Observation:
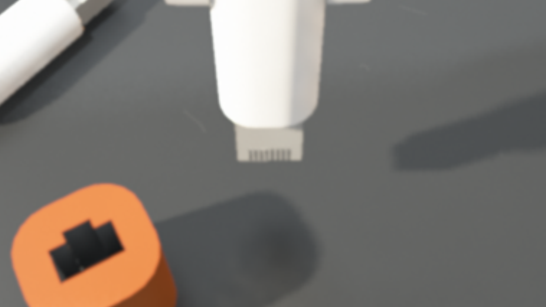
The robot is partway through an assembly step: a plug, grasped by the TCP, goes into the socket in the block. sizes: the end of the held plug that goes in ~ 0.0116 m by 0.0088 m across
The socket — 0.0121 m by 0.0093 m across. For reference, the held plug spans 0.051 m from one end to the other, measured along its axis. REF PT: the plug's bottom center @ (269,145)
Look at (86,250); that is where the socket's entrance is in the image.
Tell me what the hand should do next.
Swing the plug's upper end 2° to the left, pivoting on its bottom. Turn it 29° anticlockwise, as seen from its upper end. Move the plug 36 mm to the left and 9 mm nearer to the camera. Then guide it straight in.
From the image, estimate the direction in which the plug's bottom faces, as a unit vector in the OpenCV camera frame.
[0.01, 0.61, 0.79]
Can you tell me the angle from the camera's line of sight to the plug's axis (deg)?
33°
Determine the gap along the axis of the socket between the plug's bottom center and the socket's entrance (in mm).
2 mm
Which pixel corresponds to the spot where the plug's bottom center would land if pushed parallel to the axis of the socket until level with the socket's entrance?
(269,151)
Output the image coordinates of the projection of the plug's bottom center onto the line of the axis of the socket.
(84,246)
